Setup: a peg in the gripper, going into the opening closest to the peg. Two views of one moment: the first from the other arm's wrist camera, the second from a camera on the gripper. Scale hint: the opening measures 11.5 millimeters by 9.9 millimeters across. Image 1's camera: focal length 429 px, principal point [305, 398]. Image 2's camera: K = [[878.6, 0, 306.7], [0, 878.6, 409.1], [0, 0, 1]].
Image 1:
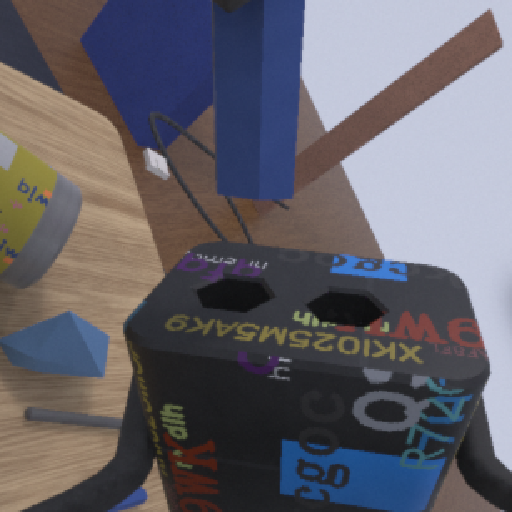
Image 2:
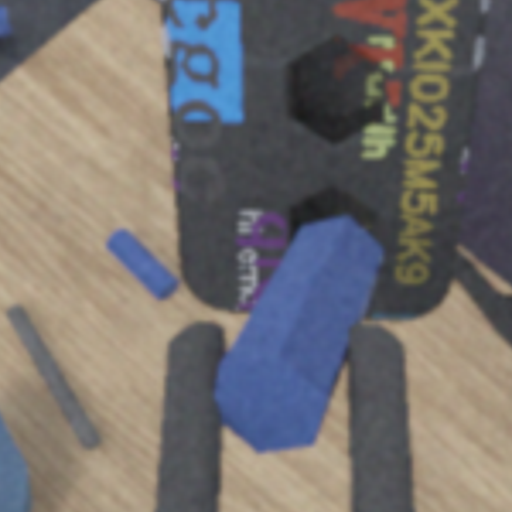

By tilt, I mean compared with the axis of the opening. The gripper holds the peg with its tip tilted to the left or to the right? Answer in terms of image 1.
The tip is tilted to the left.
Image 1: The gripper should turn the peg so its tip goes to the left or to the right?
So the tip goes to the right.
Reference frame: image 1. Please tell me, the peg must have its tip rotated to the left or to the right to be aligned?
To the right.
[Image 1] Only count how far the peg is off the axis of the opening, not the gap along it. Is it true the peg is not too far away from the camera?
Yes
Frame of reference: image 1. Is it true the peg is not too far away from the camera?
Yes
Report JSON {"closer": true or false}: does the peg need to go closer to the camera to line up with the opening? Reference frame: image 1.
{"closer": false}
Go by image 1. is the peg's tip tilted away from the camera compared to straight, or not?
no
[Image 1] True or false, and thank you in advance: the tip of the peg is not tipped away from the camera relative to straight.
True
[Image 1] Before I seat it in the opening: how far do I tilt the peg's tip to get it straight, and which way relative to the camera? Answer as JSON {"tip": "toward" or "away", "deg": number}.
{"tip": "away", "deg": 8.9}
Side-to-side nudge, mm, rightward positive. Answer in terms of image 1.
-3.1 mm
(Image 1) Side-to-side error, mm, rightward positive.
3.1 mm
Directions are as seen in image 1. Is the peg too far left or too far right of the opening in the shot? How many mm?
Right, 3.1 mm
